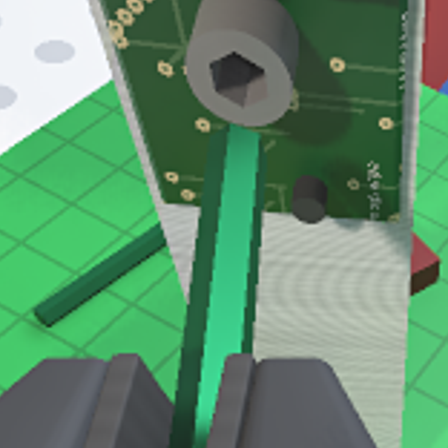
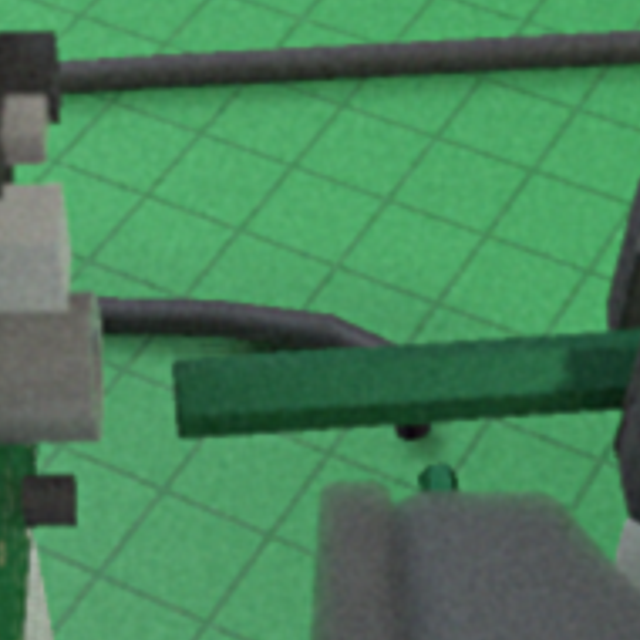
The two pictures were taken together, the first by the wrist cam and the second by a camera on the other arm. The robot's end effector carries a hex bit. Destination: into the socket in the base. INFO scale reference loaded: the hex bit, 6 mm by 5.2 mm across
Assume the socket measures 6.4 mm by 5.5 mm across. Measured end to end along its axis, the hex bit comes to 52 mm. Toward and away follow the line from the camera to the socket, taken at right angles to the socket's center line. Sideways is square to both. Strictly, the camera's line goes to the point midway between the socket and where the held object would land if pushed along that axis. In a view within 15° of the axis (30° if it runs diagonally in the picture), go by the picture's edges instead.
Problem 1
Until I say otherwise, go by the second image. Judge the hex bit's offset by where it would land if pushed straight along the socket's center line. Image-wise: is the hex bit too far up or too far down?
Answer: Too far down
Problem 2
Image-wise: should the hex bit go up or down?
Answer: Up
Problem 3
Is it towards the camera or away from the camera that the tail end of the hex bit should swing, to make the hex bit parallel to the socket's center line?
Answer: towards
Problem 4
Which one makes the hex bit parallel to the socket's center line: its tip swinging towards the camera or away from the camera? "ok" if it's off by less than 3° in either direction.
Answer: ok
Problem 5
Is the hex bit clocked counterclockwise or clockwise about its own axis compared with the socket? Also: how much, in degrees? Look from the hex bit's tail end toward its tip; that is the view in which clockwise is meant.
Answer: 8° counterclockwise
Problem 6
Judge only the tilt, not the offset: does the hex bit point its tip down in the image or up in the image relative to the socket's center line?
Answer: down
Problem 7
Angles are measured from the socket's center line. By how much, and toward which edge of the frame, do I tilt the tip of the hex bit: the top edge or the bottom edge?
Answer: 2° toward the top edge
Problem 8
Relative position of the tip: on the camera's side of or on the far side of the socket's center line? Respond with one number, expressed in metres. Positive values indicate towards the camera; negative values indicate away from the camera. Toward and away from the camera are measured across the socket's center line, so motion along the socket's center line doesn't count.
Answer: -0.0027
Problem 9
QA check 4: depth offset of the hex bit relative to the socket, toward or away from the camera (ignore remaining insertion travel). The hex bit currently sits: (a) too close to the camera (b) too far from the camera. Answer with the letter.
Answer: b
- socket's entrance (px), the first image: (239, 80)
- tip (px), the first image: (239, 145)
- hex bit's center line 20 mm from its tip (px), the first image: (224, 288)
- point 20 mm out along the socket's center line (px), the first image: (211, 215)
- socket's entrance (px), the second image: (97, 367)
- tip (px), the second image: (174, 400)
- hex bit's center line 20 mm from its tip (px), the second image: (438, 382)
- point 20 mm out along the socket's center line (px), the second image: (368, 361)
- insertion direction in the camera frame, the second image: [-1.00, 0.02, 0.02]
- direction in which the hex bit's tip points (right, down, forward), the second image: [-1.00, 0.07, -0.01]
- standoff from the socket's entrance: 0.0055 m
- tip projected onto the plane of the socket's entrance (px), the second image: (101, 401)
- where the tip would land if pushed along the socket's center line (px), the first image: (245, 112)
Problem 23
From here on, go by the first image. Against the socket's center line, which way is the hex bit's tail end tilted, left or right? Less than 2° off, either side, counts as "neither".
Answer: right
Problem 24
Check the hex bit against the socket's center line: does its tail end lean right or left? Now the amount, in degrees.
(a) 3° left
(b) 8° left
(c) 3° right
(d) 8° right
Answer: c
